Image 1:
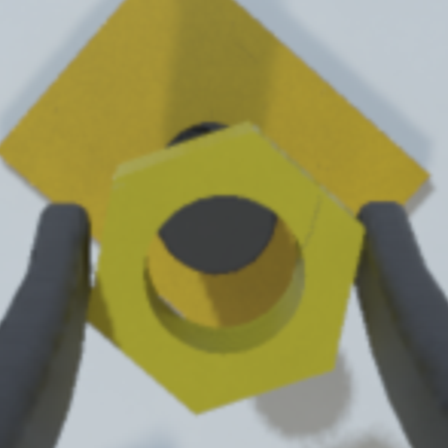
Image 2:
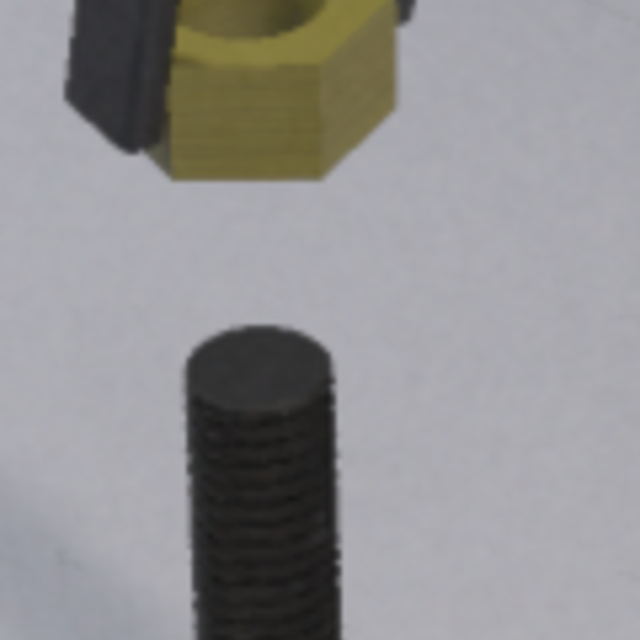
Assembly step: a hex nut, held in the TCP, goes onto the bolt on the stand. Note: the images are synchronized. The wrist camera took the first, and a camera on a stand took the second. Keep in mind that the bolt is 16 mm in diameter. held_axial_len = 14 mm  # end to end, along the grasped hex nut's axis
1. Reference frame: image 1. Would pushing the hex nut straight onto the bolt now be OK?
Yes. It's lined up and straight, so guide it straight on.
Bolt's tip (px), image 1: (216, 215)
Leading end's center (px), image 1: (221, 254)
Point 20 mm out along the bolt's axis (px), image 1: (219, 238)
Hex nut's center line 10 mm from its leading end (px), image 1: (223, 269)
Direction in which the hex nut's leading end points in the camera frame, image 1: [0.00, -0.14, 0.99]
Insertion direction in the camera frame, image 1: [-0.01, -0.14, 0.99]
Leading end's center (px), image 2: (250, 112)
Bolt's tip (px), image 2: (258, 365)
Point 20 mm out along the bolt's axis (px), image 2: (253, 202)
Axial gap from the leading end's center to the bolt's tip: 30.9 mm
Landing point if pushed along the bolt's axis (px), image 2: (259, 365)
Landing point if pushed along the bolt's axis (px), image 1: (216, 216)
